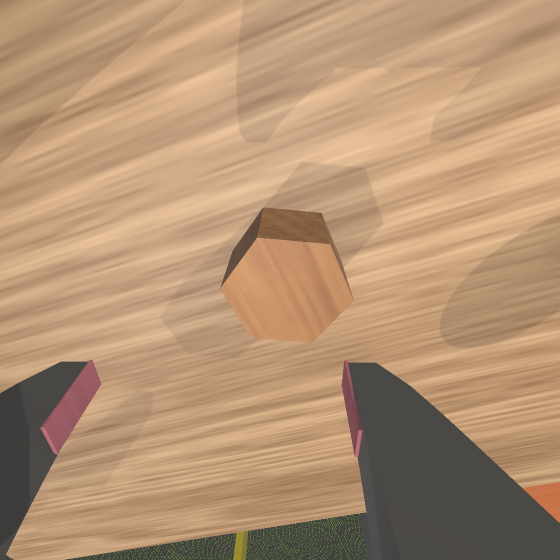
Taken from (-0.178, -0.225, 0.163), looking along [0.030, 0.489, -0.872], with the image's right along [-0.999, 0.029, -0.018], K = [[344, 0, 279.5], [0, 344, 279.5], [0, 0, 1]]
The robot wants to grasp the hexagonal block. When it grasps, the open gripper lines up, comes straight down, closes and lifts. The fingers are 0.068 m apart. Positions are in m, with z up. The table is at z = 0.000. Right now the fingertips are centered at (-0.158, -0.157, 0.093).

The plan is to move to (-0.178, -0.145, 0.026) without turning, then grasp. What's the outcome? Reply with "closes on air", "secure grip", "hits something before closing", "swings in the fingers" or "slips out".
secure grip
